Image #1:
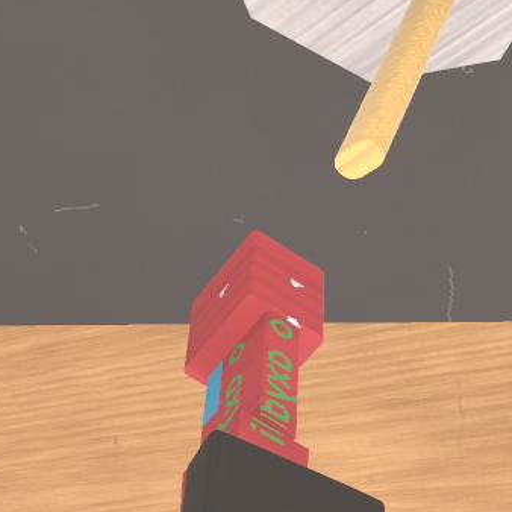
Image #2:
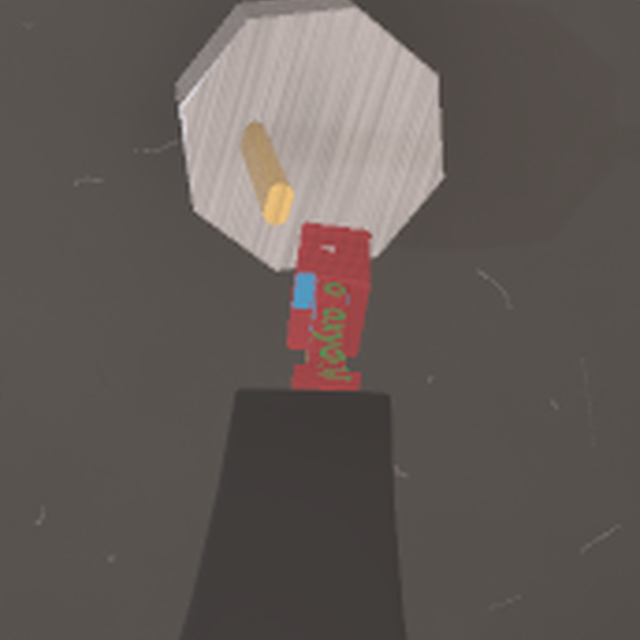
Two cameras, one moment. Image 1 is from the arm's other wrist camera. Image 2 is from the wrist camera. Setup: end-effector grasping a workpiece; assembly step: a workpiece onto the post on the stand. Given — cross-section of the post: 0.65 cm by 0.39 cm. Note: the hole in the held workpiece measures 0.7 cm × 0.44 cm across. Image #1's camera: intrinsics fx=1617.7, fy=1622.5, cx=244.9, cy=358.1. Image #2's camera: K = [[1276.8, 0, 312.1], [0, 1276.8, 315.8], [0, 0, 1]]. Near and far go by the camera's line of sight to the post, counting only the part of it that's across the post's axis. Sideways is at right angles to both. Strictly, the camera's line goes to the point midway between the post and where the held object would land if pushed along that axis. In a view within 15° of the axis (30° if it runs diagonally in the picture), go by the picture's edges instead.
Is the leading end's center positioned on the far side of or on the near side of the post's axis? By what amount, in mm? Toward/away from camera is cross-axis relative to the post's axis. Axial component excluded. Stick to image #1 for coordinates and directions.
Near side, 0.9 mm
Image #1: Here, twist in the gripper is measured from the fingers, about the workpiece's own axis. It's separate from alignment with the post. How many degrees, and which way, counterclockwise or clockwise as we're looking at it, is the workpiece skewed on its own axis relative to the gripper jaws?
7 degrees clockwise
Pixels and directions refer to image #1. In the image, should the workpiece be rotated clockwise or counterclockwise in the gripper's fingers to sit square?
counterclockwise
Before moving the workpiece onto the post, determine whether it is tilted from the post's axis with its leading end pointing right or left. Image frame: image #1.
Left
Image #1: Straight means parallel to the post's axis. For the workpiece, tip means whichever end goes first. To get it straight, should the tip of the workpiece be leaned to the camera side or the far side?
Lean it 13° to the camera side.
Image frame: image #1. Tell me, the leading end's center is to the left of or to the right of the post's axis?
Left
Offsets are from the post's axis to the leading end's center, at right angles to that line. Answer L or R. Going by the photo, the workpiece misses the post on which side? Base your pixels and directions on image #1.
L
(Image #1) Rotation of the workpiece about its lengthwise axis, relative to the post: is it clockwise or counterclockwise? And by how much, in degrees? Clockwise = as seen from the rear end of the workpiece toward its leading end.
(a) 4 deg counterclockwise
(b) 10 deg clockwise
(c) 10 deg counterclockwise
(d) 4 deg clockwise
c
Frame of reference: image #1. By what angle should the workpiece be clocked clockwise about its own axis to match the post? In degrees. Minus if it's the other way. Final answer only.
10
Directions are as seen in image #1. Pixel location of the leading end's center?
(257,287)
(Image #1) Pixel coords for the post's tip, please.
(359,159)
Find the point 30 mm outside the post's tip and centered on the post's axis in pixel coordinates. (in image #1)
(277,334)
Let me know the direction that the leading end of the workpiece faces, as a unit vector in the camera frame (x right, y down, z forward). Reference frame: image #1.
[0.05, -0.59, 0.81]
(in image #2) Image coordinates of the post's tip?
(278,204)
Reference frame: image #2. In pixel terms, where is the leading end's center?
(331,262)
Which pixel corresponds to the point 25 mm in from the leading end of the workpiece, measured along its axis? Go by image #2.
(323,385)
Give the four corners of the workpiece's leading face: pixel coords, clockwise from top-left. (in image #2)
(302,220), (372,229), (358,303), (291,294)
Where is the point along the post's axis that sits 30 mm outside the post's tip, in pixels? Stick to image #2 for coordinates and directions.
(304,271)
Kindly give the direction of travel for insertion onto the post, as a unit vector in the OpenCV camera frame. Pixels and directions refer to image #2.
[-0.13, -0.36, 0.92]
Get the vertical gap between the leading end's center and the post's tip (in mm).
26.1 mm
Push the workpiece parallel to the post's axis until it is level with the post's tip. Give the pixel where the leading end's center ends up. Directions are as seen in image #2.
(304,205)
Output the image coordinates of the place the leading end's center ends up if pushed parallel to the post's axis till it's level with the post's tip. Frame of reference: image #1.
(331,139)
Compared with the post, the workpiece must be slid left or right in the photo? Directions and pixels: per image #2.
Left
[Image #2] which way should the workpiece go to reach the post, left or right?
left
